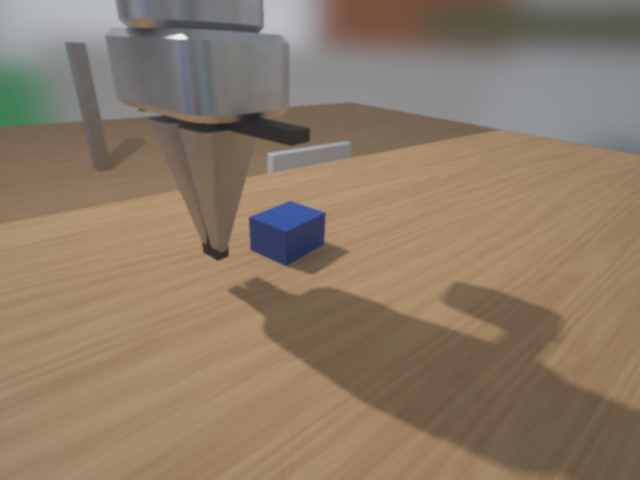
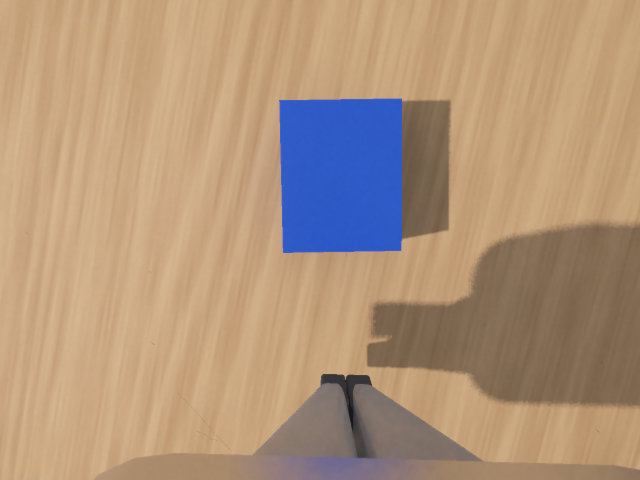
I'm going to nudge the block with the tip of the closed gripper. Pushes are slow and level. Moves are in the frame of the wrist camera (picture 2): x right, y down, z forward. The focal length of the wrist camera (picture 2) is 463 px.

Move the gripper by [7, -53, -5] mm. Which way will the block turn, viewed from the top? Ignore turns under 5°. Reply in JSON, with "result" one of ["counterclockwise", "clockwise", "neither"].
{"result": "counterclockwise"}

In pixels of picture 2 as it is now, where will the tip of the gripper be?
[371, 214]

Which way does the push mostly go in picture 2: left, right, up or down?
up

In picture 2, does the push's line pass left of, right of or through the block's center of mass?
Right of it

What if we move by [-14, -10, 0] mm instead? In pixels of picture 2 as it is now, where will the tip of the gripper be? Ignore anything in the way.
[298, 355]

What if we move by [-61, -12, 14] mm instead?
[162, 337]

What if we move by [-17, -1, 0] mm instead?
[289, 385]

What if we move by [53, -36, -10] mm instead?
[534, 273]
